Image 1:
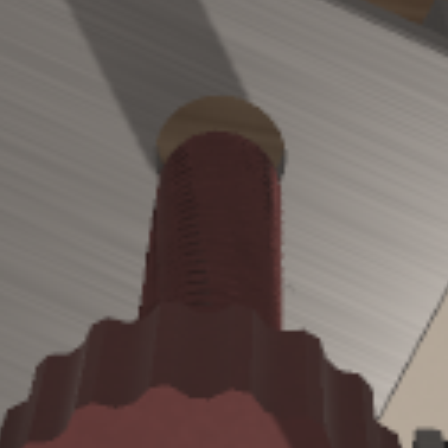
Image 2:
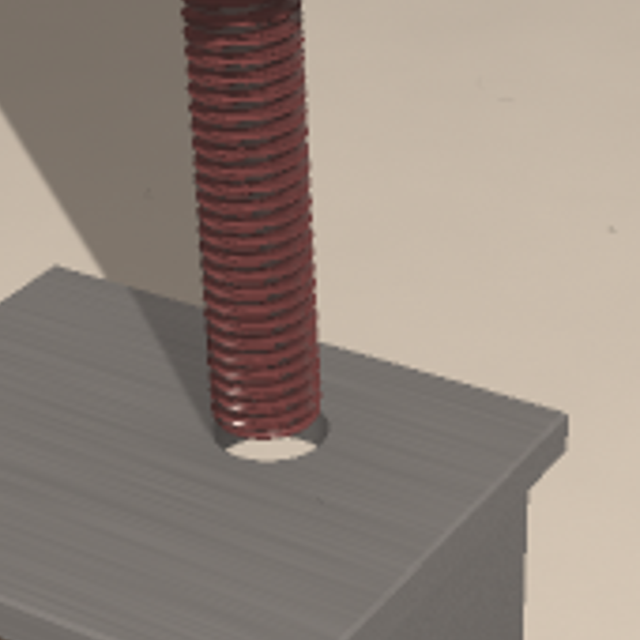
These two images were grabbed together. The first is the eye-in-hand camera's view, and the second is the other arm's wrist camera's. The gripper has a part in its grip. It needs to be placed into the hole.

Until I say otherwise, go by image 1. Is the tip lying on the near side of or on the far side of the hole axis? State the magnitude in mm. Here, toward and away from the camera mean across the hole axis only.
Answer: far side, 1.5 mm

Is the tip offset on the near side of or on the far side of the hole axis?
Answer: far side

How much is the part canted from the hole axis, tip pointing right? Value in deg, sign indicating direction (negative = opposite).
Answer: 1
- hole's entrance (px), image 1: (220, 157)
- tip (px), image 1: (219, 186)
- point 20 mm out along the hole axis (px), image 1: (217, 261)
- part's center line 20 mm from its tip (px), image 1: (211, 297)
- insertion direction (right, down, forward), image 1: [0.05, -0.22, 0.97]
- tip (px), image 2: (266, 412)
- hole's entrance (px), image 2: (270, 428)
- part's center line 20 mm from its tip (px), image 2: (254, 210)
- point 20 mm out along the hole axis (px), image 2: (262, 230)
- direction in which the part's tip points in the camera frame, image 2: [0.06, 0.83, 0.55]
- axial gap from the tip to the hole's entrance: 2.6 mm
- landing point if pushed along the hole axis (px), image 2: (267, 437)
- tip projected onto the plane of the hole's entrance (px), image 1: (219, 174)

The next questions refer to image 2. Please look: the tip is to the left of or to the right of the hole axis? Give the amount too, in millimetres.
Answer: left, 0.3 mm
